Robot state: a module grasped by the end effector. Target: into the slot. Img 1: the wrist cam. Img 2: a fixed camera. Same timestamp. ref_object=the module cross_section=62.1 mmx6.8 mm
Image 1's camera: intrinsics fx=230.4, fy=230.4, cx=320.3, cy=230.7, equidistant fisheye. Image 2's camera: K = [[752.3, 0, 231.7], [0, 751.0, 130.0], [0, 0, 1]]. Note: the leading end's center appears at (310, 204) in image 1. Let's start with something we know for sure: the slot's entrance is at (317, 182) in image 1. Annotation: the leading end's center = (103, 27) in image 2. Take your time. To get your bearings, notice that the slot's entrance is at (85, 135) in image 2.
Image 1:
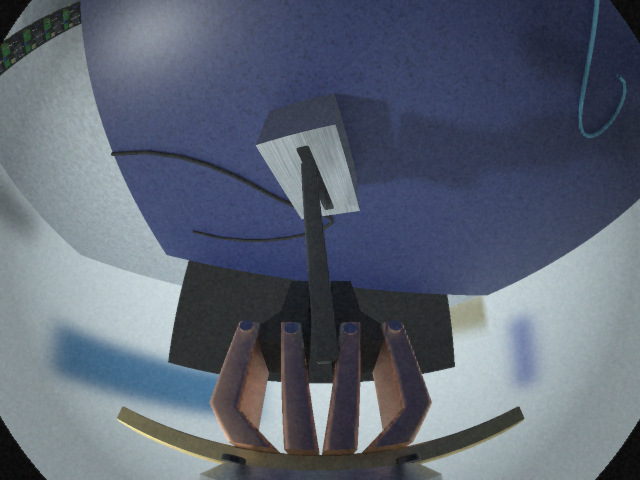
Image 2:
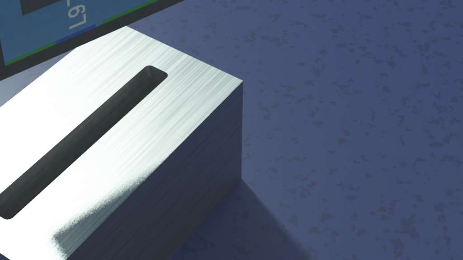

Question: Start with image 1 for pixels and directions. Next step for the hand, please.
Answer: Swing the module's back end 7 deg left and 2 deg away from the camera, pivoting on its leading end. Twist it 17 deg counterclockwise, as seen from its back end. Shift the module 4 mm right and 12 mm away from the camera. Then slide it straight in.
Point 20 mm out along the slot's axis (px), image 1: (316, 205)
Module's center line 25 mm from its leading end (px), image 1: (313, 242)
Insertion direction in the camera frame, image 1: [0.03, -0.85, 0.53]
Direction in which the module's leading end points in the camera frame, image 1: [-0.10, -0.83, 0.55]
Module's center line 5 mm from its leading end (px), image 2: (102, 12)
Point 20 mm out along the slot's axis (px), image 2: (73, 80)
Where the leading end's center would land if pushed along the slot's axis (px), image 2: (116, 109)
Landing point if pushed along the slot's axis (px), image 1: (312, 169)
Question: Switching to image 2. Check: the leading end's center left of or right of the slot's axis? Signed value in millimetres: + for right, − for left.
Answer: 9
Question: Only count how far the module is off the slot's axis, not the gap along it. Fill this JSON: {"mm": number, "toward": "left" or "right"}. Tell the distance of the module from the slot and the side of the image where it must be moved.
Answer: {"mm": 9, "toward": "left"}
